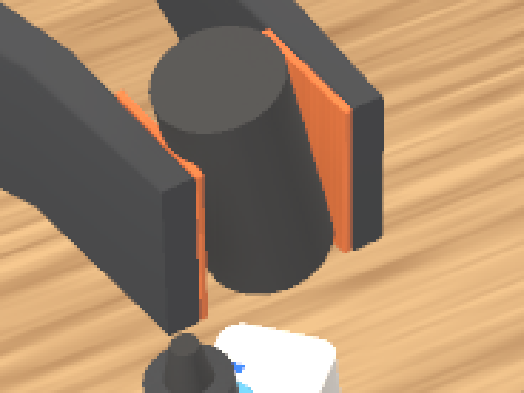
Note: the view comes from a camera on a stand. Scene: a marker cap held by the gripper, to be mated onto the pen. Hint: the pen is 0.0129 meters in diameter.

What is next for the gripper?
Tilt the marker cap's back end 7° to the right and 5° further from the camera, pivoting on its bottom. Shift the marker cap 12.1 mm to the left and 6.6 mm nearer to the camera. Then guide it straight on.
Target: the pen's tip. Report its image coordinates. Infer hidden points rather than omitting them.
x=184, y=344
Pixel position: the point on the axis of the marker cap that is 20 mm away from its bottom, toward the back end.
x=237, y=141
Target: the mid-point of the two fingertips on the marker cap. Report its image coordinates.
x=276, y=215
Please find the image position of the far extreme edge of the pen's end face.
x=183, y=333
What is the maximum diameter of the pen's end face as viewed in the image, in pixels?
31
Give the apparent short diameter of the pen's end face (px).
23
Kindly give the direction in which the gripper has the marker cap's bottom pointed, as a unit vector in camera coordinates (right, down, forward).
[0.12, 0.73, 0.67]
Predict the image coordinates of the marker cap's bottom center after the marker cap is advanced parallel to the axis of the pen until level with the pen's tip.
x=274, y=292
